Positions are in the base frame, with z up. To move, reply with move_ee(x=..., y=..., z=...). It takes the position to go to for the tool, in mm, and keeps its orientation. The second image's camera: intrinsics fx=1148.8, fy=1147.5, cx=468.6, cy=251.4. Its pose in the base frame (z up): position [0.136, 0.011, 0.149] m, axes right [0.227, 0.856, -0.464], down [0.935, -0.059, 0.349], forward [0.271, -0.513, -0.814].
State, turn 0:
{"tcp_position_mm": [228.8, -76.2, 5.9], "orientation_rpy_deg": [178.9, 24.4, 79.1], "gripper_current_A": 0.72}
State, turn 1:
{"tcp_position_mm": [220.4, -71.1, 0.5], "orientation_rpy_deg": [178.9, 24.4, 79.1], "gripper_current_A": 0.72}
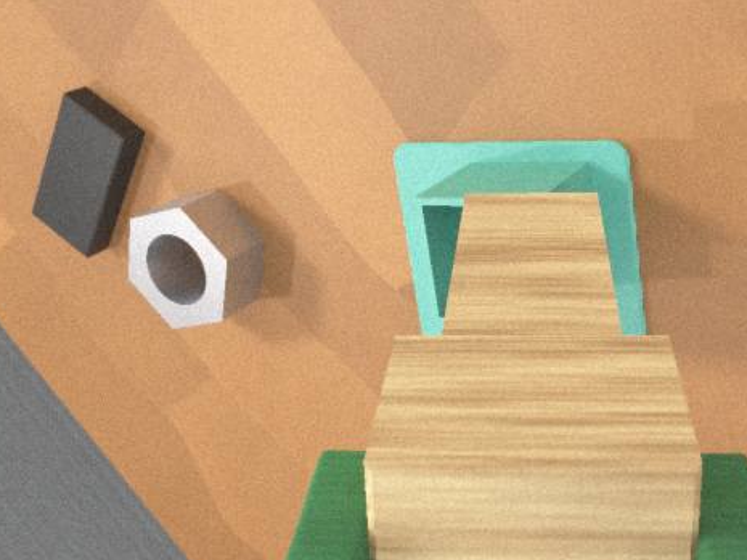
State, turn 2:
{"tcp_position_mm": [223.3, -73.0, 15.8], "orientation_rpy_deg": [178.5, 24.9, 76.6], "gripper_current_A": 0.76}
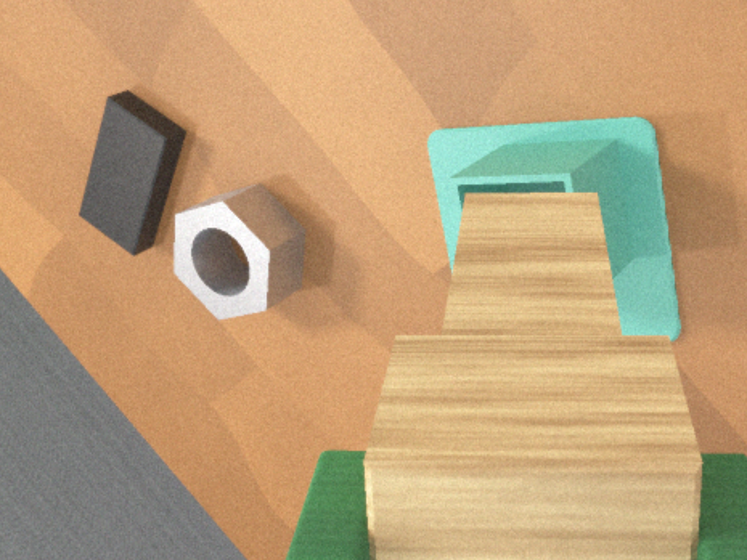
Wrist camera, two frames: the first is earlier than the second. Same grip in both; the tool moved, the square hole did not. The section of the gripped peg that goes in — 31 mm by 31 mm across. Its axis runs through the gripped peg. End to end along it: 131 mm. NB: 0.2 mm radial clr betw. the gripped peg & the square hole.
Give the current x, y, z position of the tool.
[223.3, -73.0, 15.8]
